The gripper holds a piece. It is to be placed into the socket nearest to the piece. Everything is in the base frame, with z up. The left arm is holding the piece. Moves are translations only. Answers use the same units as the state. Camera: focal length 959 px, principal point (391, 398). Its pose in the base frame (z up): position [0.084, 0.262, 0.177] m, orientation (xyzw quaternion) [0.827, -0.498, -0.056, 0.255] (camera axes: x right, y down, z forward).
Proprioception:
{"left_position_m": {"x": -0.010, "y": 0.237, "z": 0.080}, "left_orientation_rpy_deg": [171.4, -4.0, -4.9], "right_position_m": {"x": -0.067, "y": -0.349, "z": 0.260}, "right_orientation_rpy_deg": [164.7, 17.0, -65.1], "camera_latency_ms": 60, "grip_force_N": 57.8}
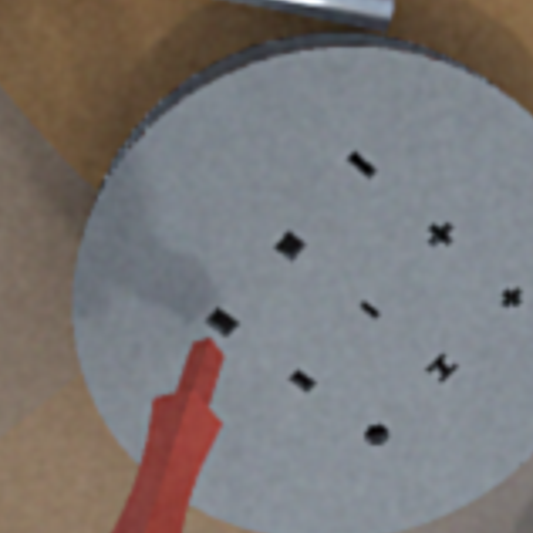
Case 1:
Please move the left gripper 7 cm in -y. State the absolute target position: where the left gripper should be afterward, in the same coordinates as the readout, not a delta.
{"x": -0.010, "y": 0.167, "z": 0.080}
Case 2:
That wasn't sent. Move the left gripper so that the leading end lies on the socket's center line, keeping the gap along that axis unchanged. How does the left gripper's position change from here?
{"x": 0.002, "y": -0.002, "z": 0.000}
